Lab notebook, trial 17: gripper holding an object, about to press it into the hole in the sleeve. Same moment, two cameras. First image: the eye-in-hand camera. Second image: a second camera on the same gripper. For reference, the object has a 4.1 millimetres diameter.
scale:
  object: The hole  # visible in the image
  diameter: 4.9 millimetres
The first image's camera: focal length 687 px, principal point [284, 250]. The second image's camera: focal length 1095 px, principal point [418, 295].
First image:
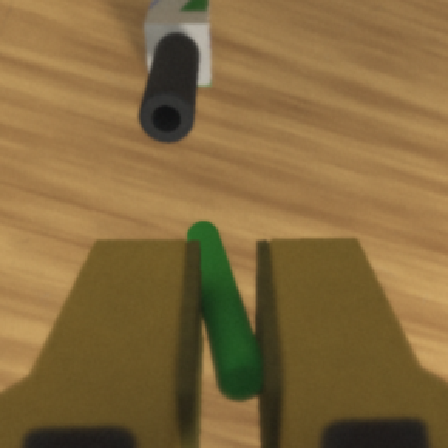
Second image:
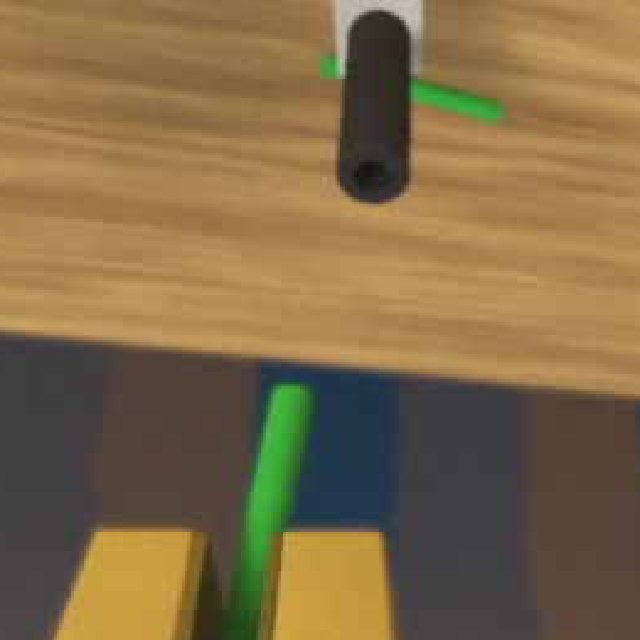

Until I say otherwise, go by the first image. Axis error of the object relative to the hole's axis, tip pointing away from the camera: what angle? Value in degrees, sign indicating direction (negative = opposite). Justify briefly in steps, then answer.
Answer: If it were straight, the object would be seen about 33° from end-on
It's seen about 19° from end-on
Its tail end leans 33 - 19 = 14° nearer to the camera, so its tip points further from the camera
Final answer: 14
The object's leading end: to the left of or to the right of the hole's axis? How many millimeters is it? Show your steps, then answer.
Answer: Tip at [202, 234], hole at [166, 118]
Gap along the axis ≈ 36.0 mm
Pushed straight in, it lands at [208, 120]
Its miss has a component of 42.0 px to the right
Scale that way ≈ 5.98 px/mm
Offset = 42.0 / 5.98 = 7.0 mm
Final answer: 7.0 mm right
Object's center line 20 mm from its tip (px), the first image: [220, 299]
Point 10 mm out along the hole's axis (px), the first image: [161, 144]
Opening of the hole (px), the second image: [372, 177]
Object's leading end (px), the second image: [294, 390]
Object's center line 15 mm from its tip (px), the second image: [265, 530]
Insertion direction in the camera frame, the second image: [0.00, -0.69, 0.72]
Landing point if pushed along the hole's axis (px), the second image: [316, 174]
